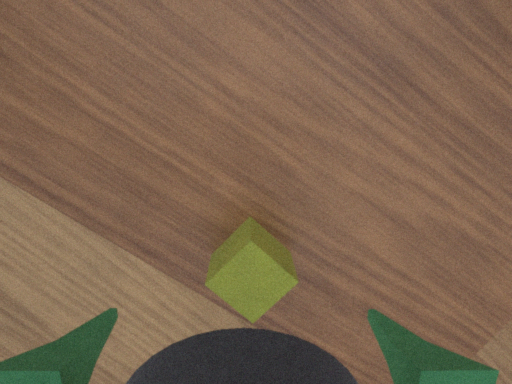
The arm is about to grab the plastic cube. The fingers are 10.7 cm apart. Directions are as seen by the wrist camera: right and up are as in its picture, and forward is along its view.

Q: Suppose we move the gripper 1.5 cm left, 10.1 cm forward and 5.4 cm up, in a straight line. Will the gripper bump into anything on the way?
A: Yes.

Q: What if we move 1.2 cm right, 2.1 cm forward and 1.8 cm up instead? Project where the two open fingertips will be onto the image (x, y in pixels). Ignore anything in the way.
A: [160, 261] and [379, 262]
